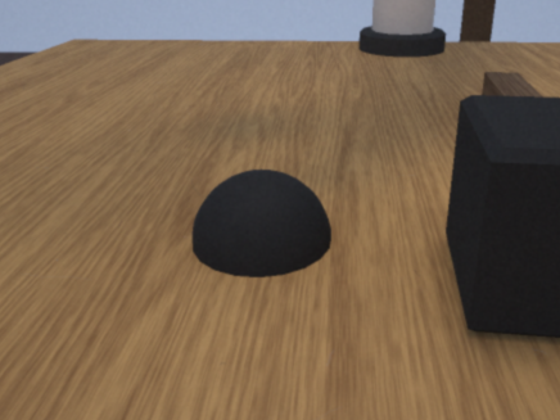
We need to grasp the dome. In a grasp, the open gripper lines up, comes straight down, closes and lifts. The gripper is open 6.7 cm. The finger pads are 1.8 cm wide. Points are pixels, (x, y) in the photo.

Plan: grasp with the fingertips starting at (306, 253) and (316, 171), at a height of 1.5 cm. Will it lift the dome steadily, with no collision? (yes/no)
no
